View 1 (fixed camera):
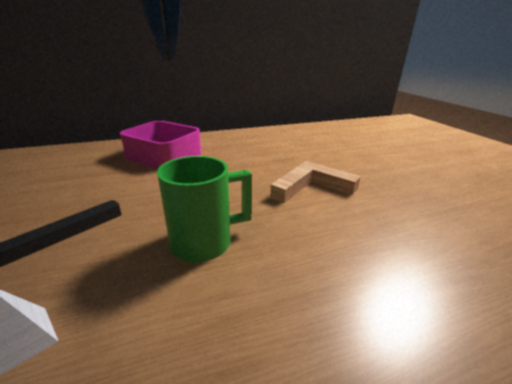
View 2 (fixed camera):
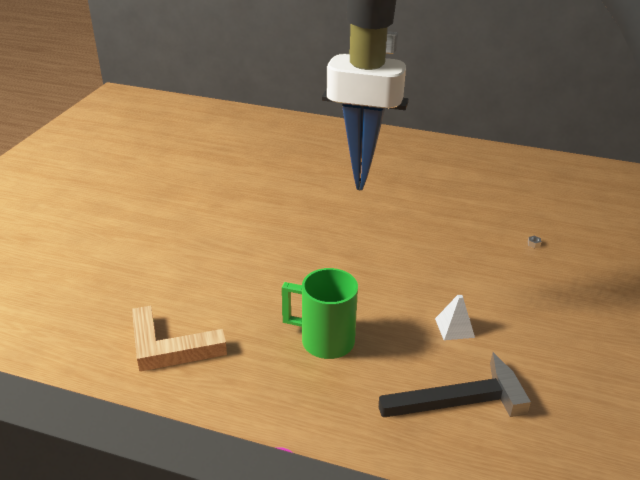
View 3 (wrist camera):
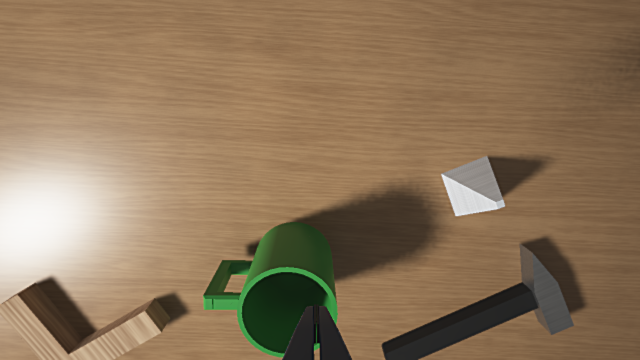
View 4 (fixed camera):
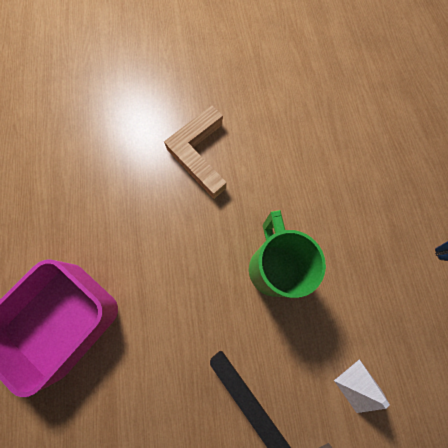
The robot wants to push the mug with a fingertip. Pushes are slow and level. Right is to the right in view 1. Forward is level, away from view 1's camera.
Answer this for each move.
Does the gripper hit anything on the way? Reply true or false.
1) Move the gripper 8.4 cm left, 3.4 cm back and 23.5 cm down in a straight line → true
